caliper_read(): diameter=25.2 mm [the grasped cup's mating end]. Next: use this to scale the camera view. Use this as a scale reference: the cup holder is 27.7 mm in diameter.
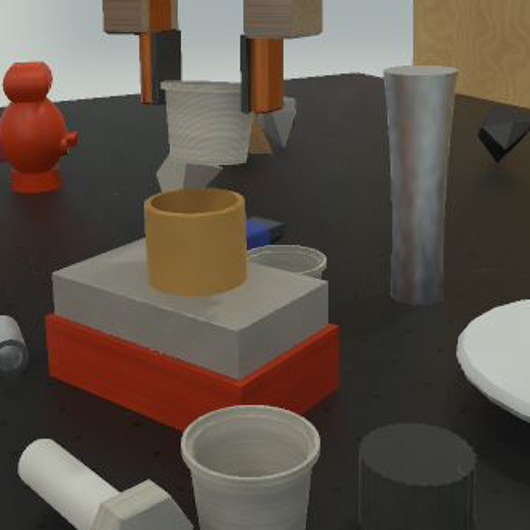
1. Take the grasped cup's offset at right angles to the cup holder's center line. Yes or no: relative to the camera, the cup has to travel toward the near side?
Yes
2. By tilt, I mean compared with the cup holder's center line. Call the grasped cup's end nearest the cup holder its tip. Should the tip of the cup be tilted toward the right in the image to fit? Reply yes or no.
yes
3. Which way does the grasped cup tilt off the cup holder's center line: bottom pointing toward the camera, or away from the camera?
Toward
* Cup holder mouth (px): (194, 200)
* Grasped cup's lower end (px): (208, 159)
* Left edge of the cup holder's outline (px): (150, 202)
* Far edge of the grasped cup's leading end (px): (207, 154)
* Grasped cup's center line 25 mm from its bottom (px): (211, 84)
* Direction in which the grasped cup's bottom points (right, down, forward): [-0.04, 0.99, 0.11]
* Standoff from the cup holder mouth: 9.5 mm
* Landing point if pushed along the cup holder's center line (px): (209, 187)
